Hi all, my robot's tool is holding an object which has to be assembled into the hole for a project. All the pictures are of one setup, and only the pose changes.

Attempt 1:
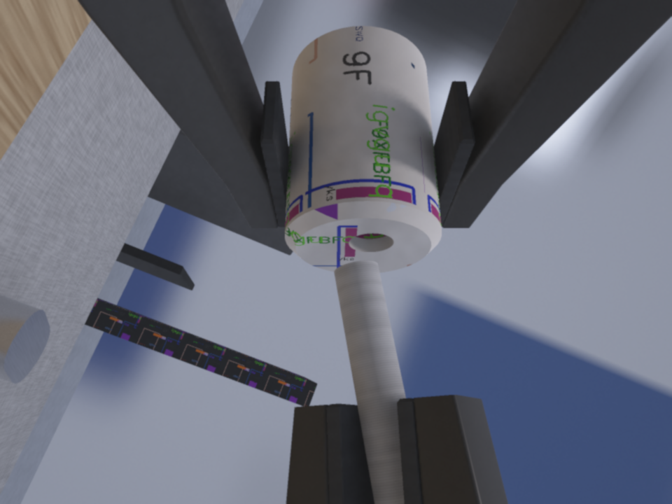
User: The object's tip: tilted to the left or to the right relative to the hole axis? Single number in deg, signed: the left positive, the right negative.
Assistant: 9
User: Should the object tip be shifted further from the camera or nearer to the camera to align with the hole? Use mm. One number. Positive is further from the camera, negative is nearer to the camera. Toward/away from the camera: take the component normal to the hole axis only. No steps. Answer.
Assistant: 2
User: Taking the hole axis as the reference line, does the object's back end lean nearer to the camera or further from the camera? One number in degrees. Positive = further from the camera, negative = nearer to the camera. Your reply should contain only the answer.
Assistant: 4
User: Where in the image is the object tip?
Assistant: (356, 268)

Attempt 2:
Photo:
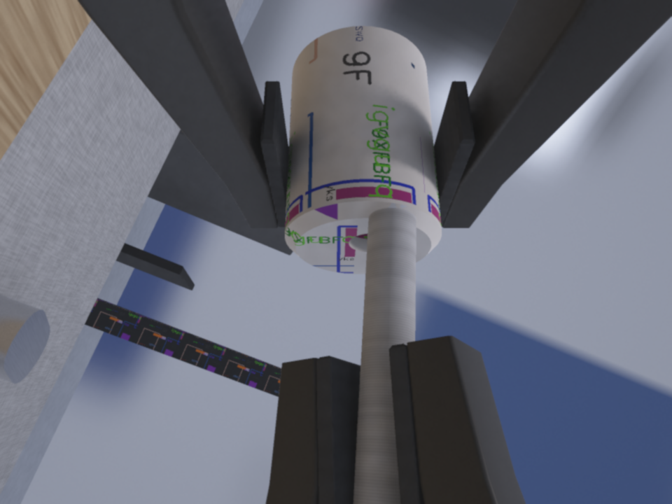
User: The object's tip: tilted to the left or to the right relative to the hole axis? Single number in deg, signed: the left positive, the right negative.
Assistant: -4
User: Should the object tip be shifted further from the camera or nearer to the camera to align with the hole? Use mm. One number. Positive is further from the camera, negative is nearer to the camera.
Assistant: 9
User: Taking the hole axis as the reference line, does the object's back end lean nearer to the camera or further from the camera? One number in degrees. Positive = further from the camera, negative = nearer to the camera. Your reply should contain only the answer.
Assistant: -1
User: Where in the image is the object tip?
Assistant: (392, 219)

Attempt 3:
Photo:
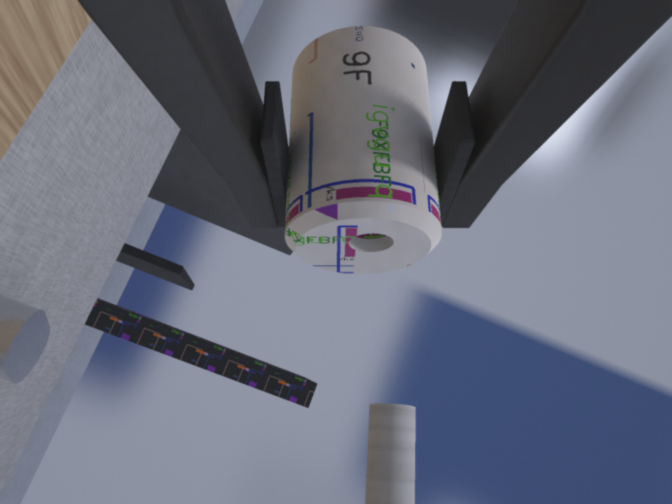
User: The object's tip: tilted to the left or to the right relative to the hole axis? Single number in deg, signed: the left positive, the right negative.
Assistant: -4
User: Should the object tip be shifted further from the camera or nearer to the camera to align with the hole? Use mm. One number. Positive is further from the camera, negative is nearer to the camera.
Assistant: -5
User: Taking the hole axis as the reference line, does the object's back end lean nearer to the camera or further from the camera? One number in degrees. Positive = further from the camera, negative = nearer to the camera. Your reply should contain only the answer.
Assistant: 1
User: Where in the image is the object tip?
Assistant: (392, 406)

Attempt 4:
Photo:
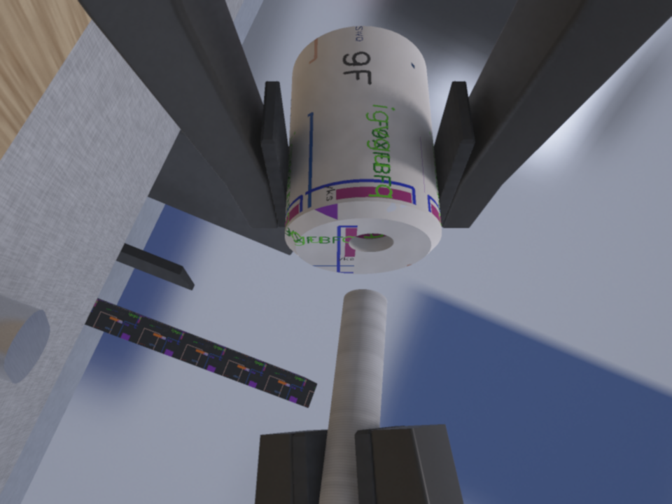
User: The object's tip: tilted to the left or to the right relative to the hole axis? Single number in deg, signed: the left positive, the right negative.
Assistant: -6
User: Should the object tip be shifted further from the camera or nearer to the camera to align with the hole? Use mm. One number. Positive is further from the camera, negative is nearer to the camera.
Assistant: -2
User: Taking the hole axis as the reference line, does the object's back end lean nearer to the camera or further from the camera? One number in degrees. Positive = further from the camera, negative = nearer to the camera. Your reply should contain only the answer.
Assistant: -12
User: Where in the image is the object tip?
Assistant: (365, 300)

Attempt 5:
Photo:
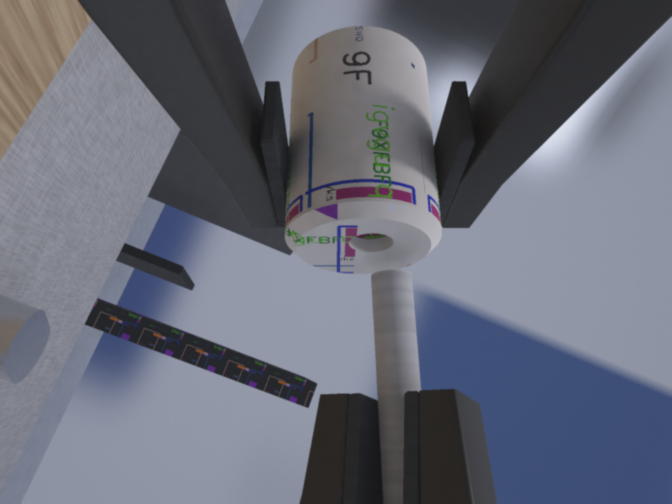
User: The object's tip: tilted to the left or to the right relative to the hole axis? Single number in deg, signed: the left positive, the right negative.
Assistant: 1
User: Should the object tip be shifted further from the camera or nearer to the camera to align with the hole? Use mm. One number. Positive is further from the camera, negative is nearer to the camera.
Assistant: -7
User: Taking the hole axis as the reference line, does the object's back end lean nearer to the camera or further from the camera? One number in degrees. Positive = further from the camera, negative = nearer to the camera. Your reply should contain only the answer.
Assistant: 6
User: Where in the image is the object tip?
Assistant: (391, 275)

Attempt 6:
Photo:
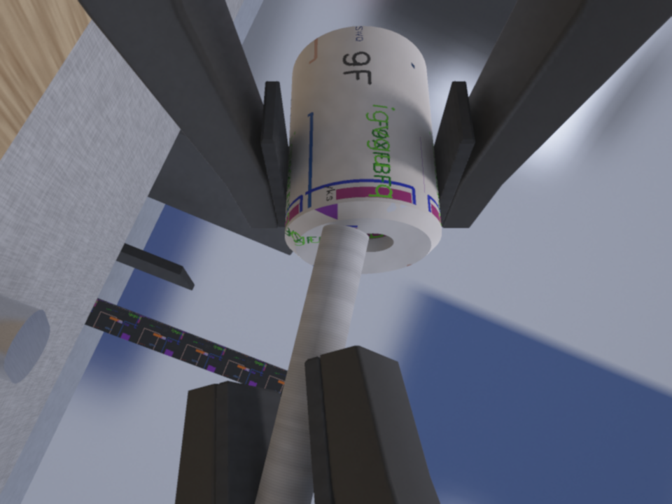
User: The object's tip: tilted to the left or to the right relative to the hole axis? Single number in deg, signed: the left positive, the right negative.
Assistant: -13
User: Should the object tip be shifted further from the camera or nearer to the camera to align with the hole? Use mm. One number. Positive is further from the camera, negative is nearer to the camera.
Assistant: 9
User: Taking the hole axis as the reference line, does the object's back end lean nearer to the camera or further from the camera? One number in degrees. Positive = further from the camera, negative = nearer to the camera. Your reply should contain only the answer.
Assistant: 7
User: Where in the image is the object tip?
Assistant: (345, 233)

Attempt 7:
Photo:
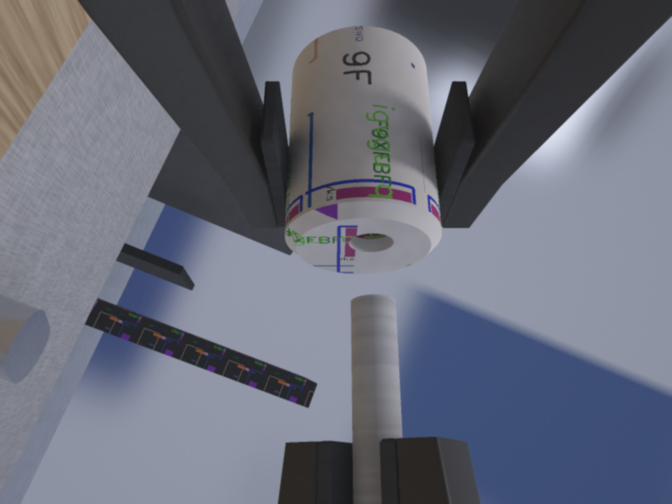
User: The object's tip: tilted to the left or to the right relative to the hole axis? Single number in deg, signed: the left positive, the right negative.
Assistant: 0
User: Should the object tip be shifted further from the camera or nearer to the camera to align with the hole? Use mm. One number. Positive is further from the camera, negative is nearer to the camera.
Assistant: 0
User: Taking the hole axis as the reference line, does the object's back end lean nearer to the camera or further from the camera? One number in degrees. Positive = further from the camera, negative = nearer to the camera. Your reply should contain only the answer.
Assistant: 0
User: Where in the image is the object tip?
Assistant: (373, 301)

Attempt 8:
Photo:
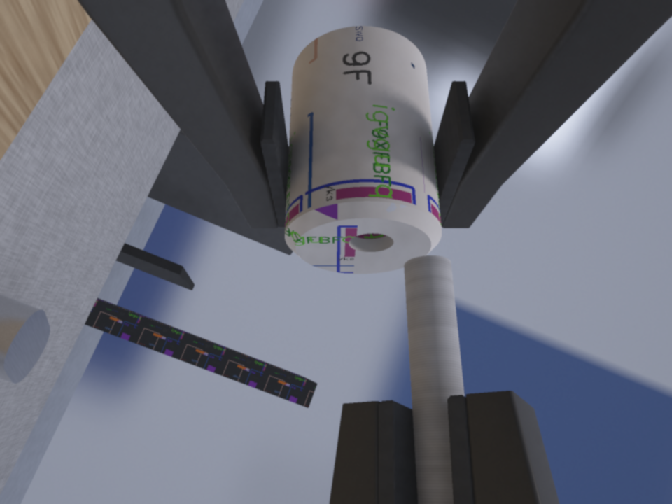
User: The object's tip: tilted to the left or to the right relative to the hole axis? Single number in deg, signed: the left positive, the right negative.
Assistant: 0
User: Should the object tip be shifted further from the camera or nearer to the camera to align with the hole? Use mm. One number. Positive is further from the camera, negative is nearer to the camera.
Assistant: 4
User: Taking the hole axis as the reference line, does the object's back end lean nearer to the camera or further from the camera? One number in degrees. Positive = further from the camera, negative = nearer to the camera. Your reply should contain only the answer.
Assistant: 0
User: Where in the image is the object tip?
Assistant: (427, 264)
